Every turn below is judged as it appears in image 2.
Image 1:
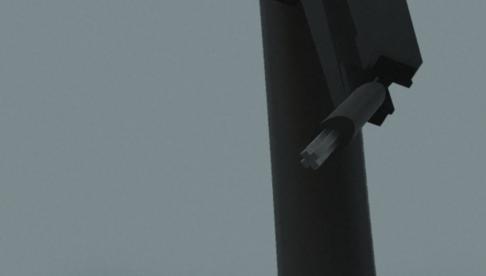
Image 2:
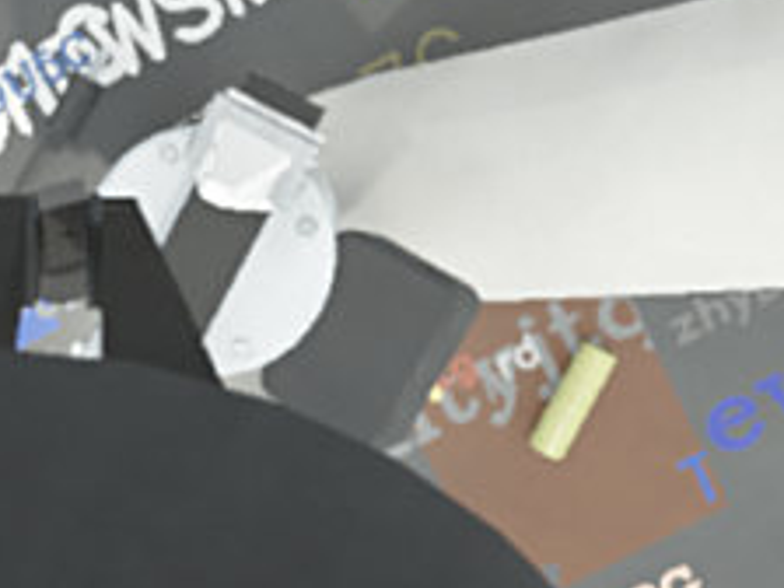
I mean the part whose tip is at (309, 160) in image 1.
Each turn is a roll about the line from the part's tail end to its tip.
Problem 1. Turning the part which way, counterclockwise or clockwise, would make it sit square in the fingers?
Clockwise
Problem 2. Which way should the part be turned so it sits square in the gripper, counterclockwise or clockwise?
Clockwise
